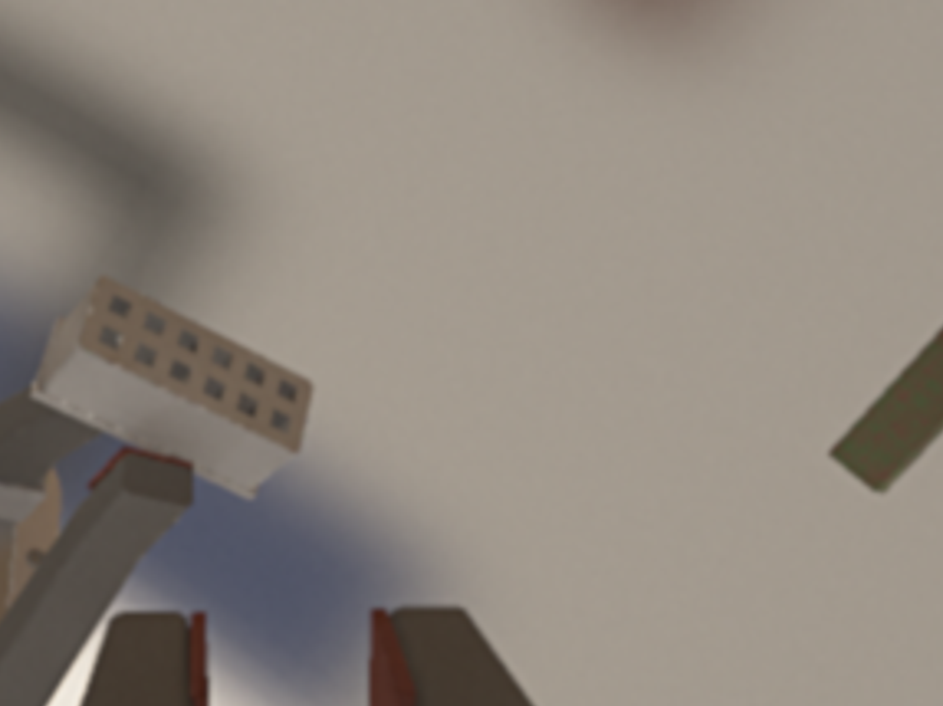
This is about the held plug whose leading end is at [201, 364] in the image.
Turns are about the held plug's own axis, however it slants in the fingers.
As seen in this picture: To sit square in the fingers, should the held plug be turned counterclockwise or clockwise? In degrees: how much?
Counterclockwise, 12°
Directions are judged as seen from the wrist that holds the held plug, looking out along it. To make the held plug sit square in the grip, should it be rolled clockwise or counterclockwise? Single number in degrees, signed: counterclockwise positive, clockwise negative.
-12
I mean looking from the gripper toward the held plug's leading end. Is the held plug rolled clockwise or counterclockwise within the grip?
Counterclockwise
